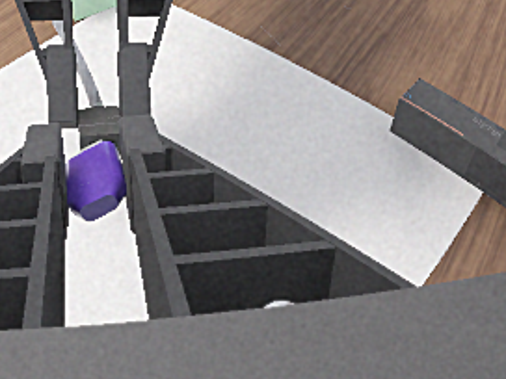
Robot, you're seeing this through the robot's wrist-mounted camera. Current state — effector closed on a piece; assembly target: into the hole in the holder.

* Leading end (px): (90, 149)
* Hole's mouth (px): (102, 145)
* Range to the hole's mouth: 16.1 cm
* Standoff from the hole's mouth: 2.0 mm
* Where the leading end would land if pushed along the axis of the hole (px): (90, 146)
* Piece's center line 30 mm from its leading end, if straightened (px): (94, 201)

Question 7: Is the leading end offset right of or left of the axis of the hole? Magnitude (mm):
Left, 3.2 mm

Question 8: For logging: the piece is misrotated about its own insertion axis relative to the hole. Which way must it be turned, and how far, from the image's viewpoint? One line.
clockwise 24.0 degrees

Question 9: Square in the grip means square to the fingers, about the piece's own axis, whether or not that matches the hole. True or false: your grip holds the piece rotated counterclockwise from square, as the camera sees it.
True

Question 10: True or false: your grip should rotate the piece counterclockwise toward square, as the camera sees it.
False

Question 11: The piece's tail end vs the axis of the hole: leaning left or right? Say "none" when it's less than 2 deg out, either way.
none
